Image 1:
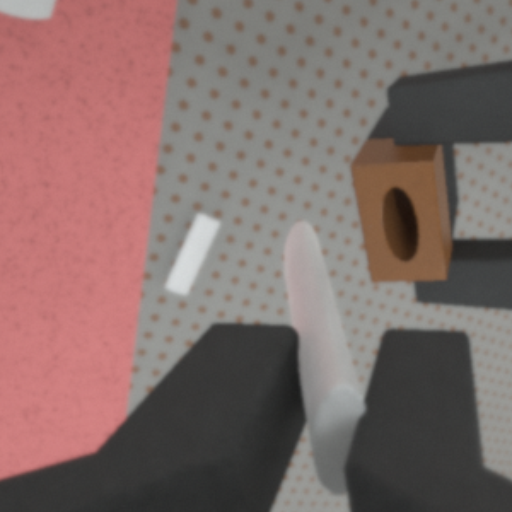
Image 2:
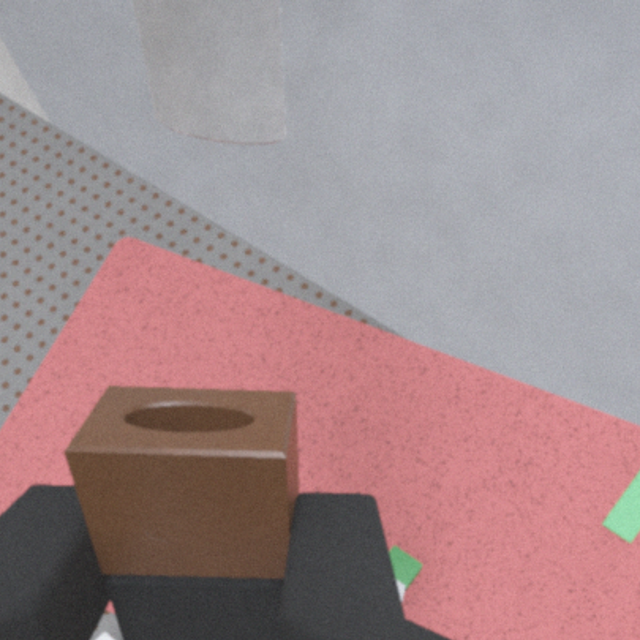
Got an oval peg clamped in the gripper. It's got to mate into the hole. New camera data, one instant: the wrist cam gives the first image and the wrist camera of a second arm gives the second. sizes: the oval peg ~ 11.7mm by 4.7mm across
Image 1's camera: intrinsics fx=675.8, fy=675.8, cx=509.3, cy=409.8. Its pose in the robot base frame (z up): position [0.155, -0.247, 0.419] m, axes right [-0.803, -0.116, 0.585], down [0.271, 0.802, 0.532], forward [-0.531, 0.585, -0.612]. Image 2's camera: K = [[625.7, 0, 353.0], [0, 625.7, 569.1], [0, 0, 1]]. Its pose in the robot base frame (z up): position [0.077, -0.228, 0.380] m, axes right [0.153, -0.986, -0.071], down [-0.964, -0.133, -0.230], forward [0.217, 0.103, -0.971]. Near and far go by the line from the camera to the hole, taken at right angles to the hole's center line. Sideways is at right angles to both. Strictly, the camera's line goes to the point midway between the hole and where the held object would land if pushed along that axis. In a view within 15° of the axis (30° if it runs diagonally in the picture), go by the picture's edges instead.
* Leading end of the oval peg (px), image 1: (302,263)
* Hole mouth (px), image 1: (400,226)
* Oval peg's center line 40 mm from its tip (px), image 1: (338,430)
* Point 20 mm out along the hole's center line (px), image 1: (382,279)
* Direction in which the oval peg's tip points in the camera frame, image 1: [-0.32, -0.54, 0.78]
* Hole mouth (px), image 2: (189,416)
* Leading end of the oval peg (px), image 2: (220,128)
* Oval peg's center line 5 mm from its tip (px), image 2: (211,58)
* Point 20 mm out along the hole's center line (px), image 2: (152,178)
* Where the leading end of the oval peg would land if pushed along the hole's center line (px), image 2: (242,374)
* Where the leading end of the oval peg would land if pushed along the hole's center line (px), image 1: (335,205)
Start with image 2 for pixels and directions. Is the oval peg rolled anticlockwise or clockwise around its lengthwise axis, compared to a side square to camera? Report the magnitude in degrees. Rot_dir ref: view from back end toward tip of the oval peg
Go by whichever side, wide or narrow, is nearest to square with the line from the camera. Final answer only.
Clockwise, 23 degrees
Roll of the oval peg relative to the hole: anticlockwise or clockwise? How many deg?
Clockwise, 13 degrees
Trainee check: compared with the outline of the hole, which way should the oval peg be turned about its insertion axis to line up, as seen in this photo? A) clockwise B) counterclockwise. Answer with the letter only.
B
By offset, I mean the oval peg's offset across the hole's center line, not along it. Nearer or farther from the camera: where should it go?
nearer
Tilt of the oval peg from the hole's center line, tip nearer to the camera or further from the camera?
Further
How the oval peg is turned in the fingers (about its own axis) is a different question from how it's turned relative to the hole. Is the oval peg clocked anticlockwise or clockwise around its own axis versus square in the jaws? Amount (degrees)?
Clockwise, 7 degrees
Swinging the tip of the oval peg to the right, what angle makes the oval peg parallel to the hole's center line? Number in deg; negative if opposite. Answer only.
-3
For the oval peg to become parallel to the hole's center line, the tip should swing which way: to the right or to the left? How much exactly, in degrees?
Left, 3 degrees
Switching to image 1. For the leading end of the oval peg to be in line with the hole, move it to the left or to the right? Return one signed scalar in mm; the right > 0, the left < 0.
10
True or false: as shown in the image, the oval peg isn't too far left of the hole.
False
